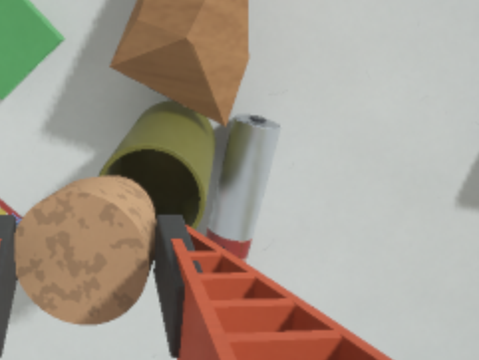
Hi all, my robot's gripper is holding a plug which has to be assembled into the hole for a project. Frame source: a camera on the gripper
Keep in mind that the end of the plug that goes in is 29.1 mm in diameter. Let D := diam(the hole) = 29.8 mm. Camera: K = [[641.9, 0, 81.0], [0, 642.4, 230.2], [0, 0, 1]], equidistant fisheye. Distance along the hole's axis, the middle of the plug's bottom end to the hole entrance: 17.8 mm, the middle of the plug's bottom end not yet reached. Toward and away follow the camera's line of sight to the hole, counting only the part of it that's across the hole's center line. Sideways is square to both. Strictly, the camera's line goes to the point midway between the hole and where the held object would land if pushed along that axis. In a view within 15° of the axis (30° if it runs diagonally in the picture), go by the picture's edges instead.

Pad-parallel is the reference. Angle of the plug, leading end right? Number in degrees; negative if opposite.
15
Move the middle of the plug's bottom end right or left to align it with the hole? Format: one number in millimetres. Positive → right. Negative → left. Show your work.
Leading end at (114,215), hole at (149,198)
Gap along the axis ≈ 17.8 mm
Pushed straight in, it lands at (125,194)
Its miss has a component of 23.1 px left
Scale that way ≈ 3.43 px/mm
Offset = 23.1 / 3.43 = 6.7 mm
So: 6.7
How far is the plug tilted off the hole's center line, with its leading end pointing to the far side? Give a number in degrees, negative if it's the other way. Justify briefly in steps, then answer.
Leading end at (114,215)
30 mm back along its center line: (84,253)
If it were straight, that would be at (88,262)
The difference has a component of 6.6 px to the near side
At about 3.94 px/mm, that's 6.6 / 3.94 = 1.7 mm
Its back end leans asin(1.7 / 30) = 3° that way, so its leading end points to the far side
So: 3
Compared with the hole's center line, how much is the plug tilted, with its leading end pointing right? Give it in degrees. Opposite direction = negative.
3
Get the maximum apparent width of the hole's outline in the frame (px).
102
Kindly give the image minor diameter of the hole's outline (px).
95
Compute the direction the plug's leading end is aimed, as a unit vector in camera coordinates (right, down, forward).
[0.27, -0.30, 0.92]
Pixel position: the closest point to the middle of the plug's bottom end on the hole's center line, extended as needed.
(139,220)
